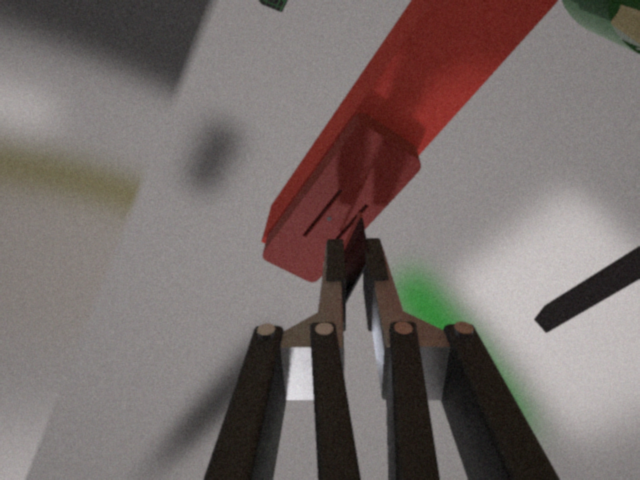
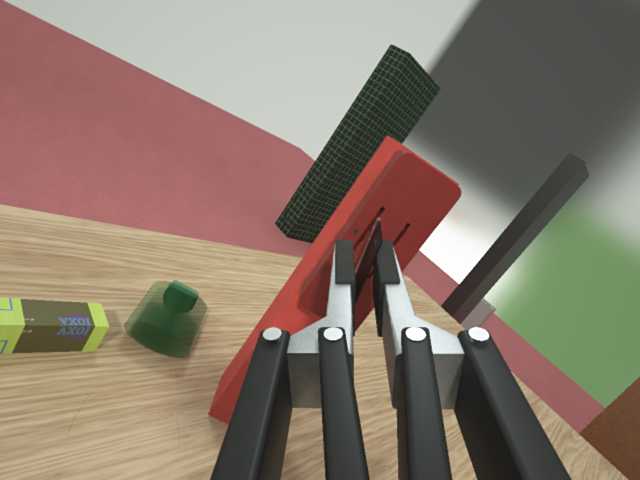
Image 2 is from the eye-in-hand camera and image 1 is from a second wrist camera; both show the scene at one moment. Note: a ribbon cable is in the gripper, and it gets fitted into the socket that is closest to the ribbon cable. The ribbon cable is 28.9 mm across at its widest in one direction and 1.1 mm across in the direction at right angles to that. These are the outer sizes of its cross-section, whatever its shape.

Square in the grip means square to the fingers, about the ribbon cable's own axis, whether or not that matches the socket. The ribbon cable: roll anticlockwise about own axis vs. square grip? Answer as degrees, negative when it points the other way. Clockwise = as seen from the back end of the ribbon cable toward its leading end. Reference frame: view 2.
-21

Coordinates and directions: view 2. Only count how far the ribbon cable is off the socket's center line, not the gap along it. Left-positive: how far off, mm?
0.9 mm

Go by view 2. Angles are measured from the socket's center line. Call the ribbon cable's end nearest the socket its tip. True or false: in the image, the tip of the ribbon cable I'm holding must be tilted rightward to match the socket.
False

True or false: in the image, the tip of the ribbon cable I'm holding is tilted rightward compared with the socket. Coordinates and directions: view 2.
True

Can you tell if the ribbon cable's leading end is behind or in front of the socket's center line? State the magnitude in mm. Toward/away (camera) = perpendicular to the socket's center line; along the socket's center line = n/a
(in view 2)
Behind, 2.3 mm

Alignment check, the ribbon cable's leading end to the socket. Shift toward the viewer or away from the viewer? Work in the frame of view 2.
Toward

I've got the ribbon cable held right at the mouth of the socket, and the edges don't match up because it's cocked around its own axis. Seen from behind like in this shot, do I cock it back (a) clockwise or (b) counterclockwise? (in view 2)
a
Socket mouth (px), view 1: (346, 228)
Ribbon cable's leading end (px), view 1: (347, 239)
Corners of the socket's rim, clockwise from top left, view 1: (365, 204), (368, 206), (329, 249), (327, 248)
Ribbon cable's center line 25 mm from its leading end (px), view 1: (353, 282)
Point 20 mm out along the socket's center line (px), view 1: (346, 258)
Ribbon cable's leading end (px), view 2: (365, 250)
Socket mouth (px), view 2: (363, 235)
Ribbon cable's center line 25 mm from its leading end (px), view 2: (365, 276)
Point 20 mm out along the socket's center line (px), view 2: (368, 252)
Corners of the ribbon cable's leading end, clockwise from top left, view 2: (377, 217), (380, 218), (353, 280), (351, 279)
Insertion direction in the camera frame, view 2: [0.00, -0.33, 0.94]
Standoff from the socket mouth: 10.8 mm
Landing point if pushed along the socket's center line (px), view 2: (362, 241)
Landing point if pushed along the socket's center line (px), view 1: (347, 223)

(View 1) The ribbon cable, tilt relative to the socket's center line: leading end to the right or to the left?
Left

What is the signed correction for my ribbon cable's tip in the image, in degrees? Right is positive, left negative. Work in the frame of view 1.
6°
